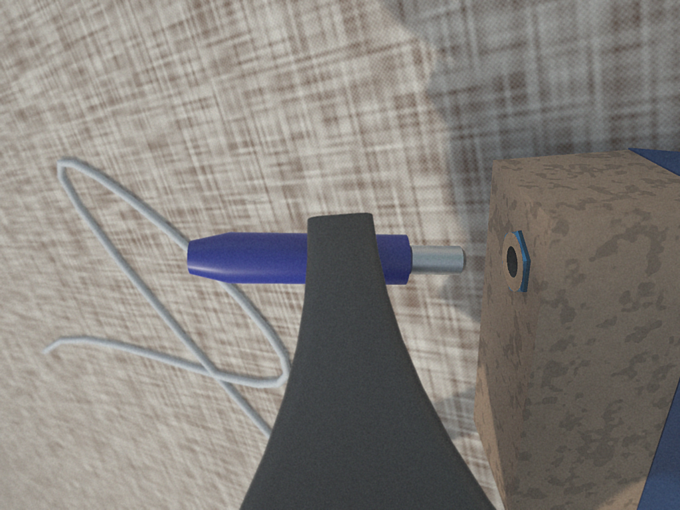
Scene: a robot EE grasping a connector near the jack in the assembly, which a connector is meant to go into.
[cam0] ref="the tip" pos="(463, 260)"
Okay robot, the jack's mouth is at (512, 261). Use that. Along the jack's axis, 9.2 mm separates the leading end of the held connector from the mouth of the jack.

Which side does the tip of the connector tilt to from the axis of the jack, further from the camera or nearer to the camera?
further
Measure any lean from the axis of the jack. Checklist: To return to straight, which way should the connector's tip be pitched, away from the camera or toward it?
The tip should be pitched 4.7° toward the camera.
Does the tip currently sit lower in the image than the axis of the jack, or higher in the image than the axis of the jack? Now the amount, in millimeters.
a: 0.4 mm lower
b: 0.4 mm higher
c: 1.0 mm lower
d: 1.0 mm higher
d
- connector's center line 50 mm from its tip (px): (192, 257)
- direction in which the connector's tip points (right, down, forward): [1.00, 0.01, 0.07]
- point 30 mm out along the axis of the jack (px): (353, 273)
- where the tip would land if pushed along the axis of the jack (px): (512, 256)
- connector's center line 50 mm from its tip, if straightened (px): (198, 280)
